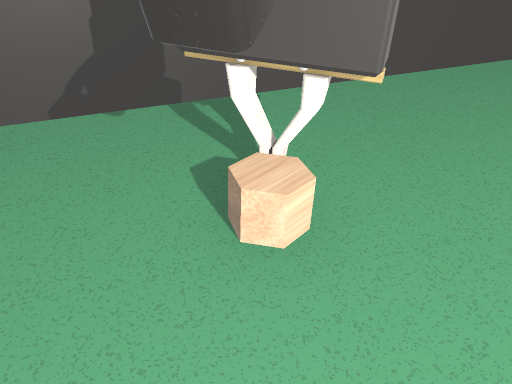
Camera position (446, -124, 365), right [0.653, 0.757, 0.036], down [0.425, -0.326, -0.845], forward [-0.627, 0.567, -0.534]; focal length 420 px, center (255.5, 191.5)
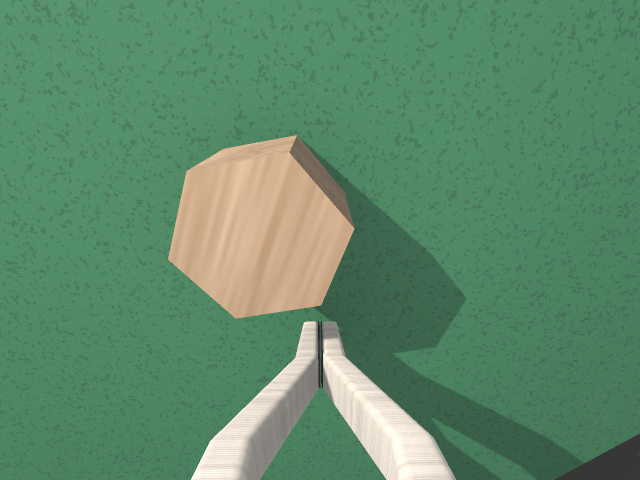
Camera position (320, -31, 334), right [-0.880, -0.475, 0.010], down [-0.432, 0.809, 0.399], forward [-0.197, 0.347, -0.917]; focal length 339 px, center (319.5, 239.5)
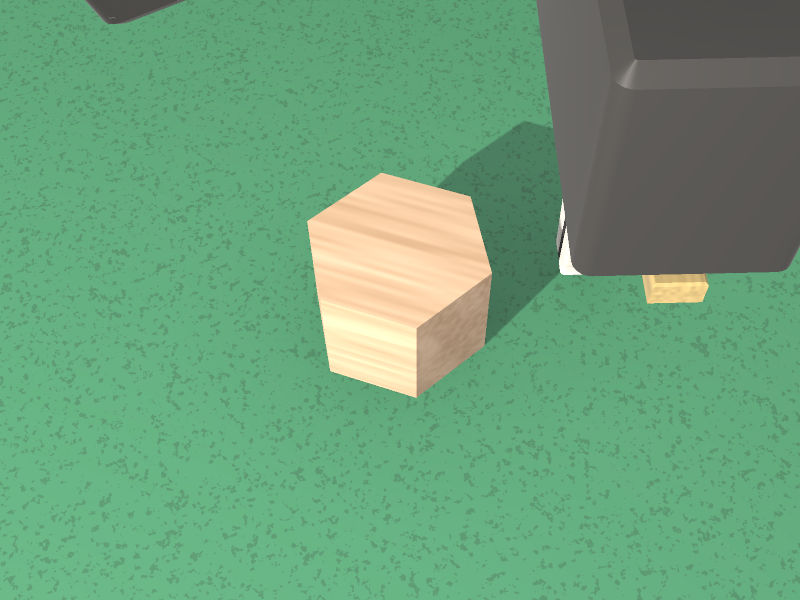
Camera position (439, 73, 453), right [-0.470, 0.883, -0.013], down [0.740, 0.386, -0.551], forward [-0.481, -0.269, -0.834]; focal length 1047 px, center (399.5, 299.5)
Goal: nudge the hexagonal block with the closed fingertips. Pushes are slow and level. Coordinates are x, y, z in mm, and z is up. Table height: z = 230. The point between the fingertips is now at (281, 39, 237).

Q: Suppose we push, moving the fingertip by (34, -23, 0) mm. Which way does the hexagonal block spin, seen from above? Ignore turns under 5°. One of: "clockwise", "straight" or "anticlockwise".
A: clockwise
